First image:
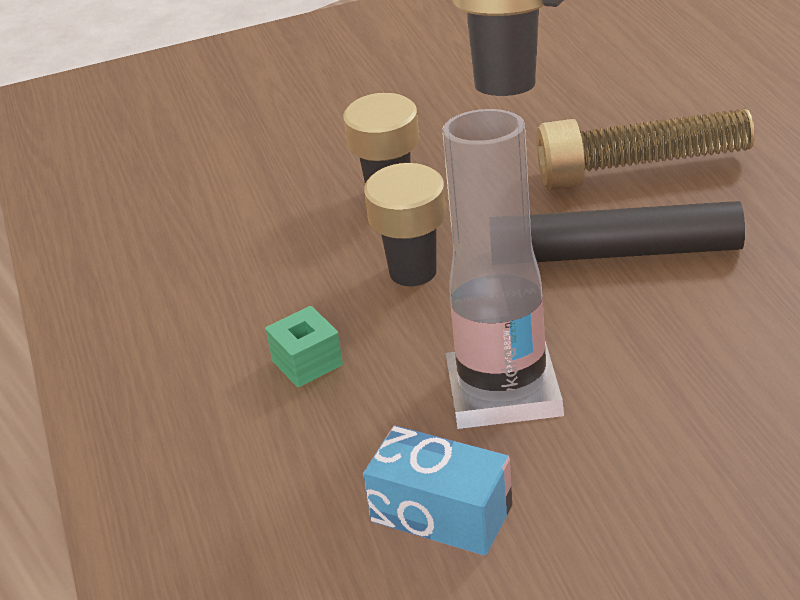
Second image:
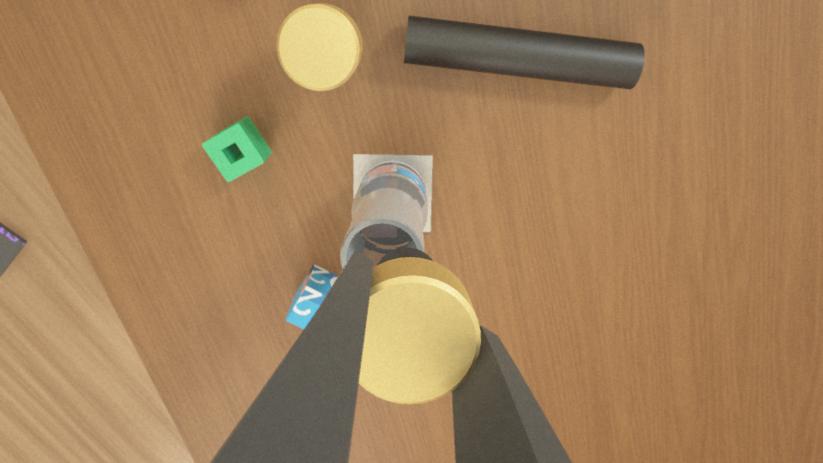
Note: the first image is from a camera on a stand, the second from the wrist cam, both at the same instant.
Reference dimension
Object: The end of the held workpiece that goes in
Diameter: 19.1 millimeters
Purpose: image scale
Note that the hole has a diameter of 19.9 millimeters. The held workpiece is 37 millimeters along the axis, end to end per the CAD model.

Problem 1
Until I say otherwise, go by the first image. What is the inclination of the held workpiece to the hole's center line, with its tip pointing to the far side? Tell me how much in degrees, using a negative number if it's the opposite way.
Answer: -2
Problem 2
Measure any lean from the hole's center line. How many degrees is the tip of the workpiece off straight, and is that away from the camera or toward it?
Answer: 2°, toward the camera
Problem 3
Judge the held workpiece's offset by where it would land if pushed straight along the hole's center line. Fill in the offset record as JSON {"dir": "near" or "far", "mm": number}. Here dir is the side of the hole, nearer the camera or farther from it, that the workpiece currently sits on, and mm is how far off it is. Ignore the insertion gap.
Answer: {"dir": "near", "mm": 0.7}
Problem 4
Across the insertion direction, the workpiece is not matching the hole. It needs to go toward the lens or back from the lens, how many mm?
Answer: Back from the lens, 0.7 mm.
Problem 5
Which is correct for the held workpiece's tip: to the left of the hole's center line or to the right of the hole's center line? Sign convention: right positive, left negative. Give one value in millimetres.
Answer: 6.7
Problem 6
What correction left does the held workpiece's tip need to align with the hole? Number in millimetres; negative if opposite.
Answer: 6.7
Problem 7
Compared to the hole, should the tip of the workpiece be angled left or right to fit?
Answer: Right.
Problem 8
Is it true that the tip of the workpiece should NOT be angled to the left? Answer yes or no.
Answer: yes
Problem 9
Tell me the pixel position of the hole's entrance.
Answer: [483, 125]
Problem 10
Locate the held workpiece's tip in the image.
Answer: [504, 84]
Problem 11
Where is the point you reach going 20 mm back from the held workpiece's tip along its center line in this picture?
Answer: [502, 14]
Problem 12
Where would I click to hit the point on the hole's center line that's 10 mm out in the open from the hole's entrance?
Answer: [480, 92]
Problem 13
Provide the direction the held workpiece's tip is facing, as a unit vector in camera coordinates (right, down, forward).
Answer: [0.07, 0.86, 0.50]
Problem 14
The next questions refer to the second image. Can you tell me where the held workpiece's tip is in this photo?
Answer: [406, 279]
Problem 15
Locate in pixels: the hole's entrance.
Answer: [382, 258]
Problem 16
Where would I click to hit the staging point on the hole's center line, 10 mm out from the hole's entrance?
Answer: [380, 270]
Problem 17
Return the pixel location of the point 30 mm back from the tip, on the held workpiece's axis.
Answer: [410, 327]
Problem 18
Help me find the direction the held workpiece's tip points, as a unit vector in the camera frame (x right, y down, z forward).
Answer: [-0.04, -0.25, 0.97]
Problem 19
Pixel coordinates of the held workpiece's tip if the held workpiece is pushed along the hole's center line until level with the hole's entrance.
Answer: [406, 263]
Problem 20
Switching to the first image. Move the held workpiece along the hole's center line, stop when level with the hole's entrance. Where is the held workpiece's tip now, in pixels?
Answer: [507, 124]
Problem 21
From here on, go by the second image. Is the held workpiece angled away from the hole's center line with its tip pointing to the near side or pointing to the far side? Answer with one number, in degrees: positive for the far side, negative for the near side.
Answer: 1
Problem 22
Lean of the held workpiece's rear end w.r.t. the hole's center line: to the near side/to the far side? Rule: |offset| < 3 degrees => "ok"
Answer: ok
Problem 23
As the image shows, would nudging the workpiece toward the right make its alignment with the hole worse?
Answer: Yes
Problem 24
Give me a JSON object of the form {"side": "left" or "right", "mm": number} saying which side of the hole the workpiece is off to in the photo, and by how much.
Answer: {"side": "right", "mm": 6.7}
